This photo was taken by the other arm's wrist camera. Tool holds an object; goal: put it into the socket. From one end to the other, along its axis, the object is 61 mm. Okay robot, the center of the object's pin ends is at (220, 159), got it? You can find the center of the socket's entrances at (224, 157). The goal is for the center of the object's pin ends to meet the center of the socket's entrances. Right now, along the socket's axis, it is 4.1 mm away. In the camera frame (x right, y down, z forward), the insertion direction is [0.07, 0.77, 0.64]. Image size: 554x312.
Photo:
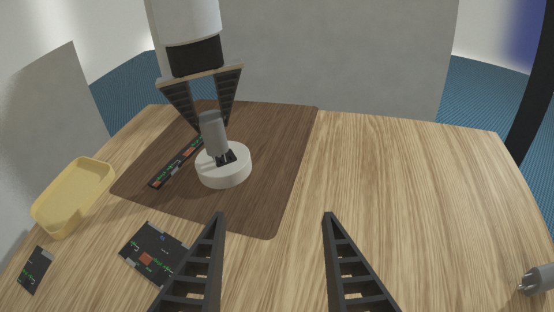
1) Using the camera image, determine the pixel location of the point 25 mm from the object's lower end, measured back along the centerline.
(215, 142)
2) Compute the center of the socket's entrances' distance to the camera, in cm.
32.1 cm
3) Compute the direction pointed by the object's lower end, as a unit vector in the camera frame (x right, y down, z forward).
[0.07, 0.79, 0.61]
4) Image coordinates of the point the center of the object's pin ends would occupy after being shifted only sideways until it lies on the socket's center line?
(223, 154)
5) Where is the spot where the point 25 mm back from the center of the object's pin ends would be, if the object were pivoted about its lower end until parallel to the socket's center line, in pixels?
(215, 143)
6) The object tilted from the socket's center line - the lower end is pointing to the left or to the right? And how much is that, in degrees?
1 deg left
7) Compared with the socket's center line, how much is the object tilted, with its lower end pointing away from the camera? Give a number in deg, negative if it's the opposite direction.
-2
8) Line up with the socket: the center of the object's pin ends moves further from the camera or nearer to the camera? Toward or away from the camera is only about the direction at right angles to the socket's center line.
further
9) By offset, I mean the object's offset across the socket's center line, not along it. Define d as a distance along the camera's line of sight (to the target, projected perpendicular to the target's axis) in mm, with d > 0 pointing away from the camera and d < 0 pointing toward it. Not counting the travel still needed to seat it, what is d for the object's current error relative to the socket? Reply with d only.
-6.9
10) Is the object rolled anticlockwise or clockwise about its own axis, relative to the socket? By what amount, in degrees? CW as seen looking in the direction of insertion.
Can't tell exactly from this view: somewhere between 25 deg clockwise and 5 deg anticlockwise. A closer look or another angle would help.
